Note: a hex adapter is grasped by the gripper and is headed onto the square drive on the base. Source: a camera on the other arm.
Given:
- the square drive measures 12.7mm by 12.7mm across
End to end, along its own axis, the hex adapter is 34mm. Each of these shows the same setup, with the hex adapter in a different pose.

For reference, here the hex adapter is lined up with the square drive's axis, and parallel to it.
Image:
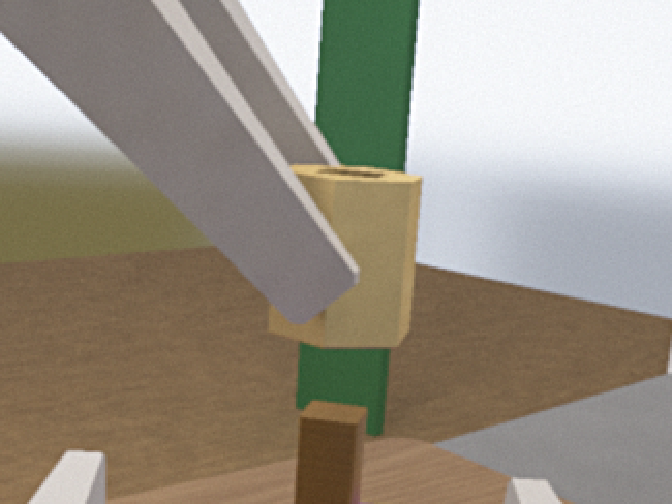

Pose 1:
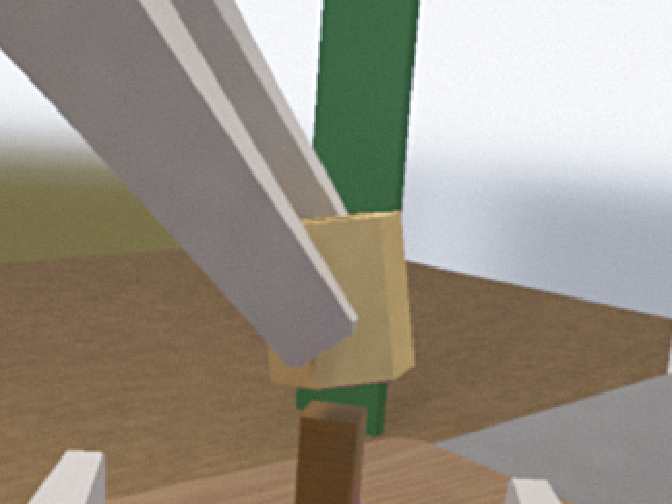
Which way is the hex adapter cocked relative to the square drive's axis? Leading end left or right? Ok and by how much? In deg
Right, 10°
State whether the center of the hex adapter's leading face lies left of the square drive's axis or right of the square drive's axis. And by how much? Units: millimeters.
Right, 1 mm
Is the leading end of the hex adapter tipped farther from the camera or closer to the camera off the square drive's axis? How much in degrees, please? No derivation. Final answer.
Closer, 5°
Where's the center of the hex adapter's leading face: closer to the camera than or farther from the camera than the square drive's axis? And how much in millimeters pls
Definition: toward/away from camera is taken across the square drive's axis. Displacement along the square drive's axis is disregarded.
0 mm
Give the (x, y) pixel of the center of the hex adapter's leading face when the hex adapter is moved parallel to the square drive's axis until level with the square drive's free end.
[340, 411]

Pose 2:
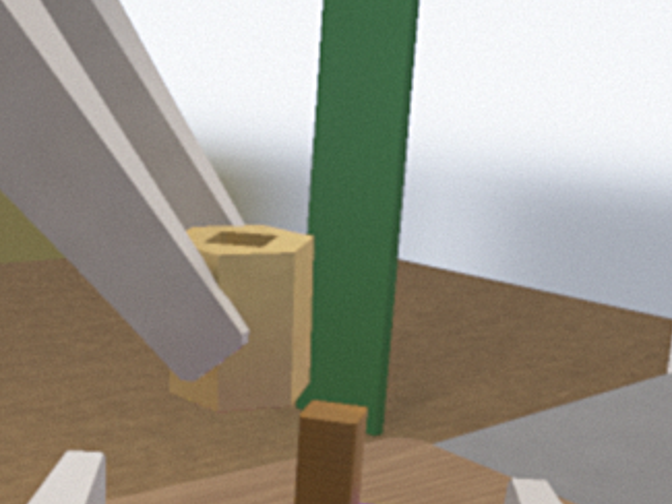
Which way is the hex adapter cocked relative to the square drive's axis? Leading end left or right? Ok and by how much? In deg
Right, 2°
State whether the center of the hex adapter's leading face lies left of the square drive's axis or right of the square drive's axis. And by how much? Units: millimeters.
Left, 21 mm
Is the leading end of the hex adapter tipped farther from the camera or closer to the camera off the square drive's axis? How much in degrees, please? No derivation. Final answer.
Farther, 3°
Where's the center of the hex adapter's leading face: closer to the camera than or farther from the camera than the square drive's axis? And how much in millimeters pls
Farther, 6 mm
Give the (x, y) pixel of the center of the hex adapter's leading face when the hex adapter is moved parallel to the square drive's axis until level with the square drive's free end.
[240, 398]

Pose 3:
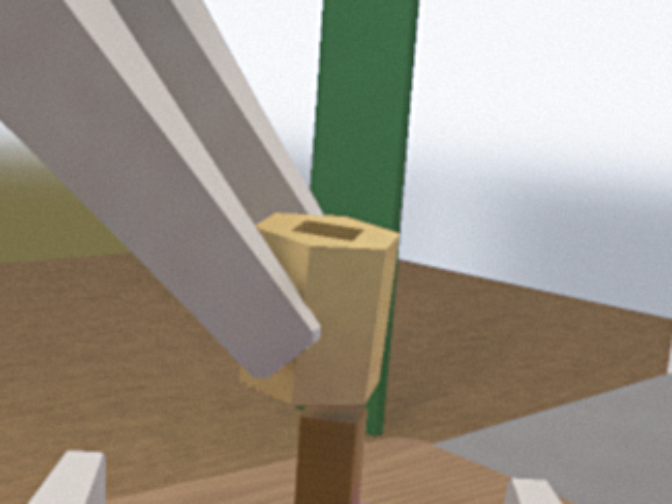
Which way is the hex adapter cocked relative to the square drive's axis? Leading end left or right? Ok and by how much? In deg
Left, 3°
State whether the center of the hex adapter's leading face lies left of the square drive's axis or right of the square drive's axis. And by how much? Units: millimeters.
Left, 6 mm
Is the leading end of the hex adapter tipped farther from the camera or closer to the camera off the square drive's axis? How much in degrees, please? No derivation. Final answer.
Farther, 4°
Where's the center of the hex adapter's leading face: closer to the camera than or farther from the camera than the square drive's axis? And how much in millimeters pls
Farther, 1 mm
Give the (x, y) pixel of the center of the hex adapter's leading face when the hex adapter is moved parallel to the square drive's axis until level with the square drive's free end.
[308, 409]

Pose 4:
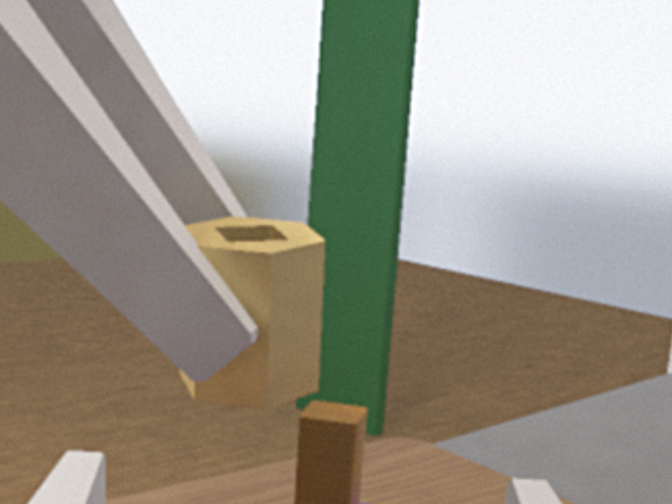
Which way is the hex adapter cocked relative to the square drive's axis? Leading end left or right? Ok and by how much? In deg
Right, 2°
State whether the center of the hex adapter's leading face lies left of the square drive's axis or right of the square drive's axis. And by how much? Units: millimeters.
Left, 19 mm
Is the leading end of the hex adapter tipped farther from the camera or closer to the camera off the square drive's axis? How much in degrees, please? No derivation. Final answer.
Farther, 6°
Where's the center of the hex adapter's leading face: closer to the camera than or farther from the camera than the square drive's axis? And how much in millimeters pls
Farther, 5 mm
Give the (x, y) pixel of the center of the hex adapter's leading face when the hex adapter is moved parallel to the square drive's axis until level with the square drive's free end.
[247, 399]

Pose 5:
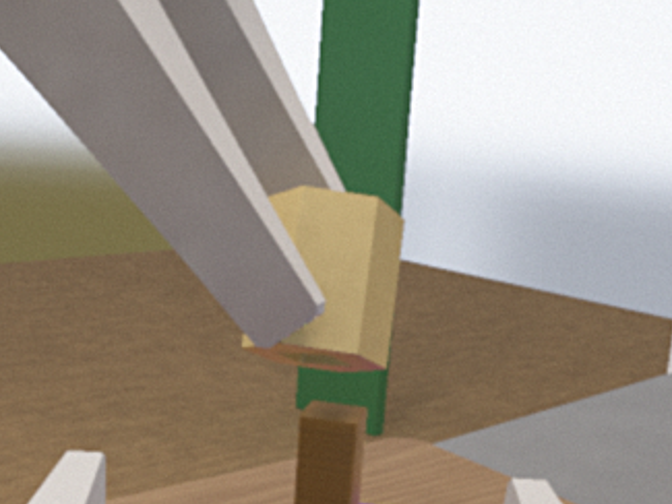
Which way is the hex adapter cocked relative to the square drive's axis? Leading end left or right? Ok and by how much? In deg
Left, 4°
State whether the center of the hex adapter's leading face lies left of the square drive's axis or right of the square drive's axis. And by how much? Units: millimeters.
Left, 5 mm
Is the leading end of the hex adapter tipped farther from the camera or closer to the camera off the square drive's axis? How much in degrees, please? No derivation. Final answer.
Closer, 23°
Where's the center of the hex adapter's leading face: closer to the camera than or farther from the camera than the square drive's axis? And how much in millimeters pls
Farther, 1 mm
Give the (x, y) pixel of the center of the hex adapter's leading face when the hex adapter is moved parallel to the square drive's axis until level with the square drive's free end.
[310, 409]

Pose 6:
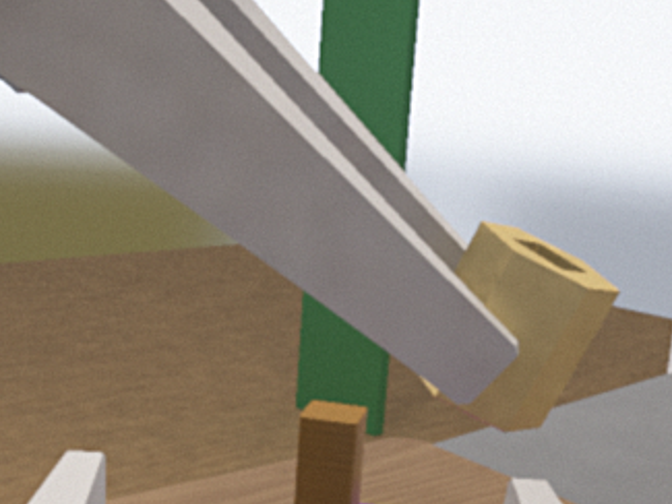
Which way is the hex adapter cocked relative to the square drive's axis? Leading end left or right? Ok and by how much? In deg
Left, 22°
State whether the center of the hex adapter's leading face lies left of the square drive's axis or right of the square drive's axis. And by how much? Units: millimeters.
Right, 29 mm
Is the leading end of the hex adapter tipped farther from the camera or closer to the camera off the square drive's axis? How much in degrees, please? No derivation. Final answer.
Farther, 4°
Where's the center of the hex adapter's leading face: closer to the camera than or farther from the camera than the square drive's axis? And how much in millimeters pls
Closer, 2 mm
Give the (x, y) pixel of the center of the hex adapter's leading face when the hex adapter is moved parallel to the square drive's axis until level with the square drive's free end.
[469, 427]

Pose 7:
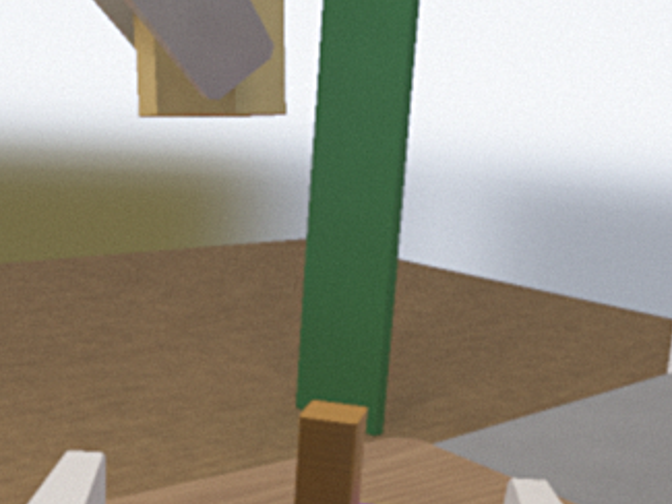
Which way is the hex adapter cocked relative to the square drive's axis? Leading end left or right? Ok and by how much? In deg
Right, 5°
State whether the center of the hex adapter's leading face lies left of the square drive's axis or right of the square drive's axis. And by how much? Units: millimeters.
Left, 29 mm
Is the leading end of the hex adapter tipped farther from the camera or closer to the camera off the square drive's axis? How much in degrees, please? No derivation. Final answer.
Closer, 4°
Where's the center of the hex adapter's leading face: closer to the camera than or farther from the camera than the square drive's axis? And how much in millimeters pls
Farther, 7 mm
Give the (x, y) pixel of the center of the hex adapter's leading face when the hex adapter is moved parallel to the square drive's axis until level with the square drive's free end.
[200, 395]
